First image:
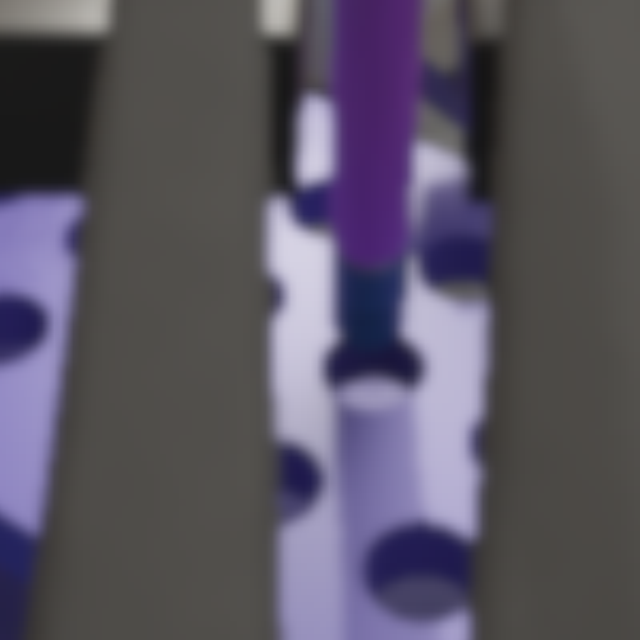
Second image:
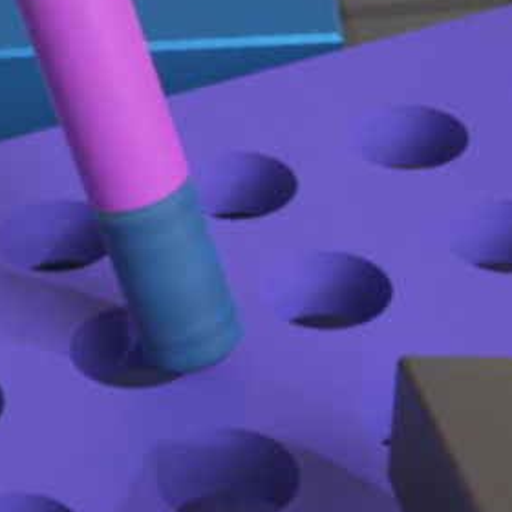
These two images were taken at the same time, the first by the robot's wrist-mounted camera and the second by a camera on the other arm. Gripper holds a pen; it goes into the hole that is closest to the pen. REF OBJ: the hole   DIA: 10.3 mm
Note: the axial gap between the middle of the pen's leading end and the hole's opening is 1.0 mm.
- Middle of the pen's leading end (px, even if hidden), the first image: (367, 319)
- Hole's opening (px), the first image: (373, 367)
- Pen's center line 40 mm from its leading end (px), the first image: (376, 57)
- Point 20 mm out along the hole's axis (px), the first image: (373, 191)
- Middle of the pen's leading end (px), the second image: (197, 352)
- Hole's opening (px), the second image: (135, 346)
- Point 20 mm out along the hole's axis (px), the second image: (125, 128)
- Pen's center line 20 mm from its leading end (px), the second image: (116, 123)
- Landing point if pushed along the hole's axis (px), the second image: (197, 363)
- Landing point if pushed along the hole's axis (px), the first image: (367, 327)
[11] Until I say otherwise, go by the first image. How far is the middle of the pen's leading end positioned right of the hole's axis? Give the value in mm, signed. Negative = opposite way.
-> -0.6
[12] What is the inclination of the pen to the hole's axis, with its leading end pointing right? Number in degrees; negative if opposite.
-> -1
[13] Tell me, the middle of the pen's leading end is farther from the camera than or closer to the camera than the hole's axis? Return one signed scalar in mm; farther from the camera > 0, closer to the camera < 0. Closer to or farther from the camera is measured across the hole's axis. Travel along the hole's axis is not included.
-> +5.2
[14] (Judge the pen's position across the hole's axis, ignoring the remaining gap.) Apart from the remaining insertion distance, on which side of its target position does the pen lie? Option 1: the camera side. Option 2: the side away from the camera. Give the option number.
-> 2
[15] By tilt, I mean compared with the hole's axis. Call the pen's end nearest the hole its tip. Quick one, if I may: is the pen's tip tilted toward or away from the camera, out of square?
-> Away
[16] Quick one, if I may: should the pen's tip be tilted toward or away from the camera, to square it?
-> Toward
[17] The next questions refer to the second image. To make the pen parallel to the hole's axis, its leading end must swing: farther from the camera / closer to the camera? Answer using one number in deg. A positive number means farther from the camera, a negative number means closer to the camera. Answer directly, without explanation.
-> +9
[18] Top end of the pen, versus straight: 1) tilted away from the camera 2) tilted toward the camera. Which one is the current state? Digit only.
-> 1
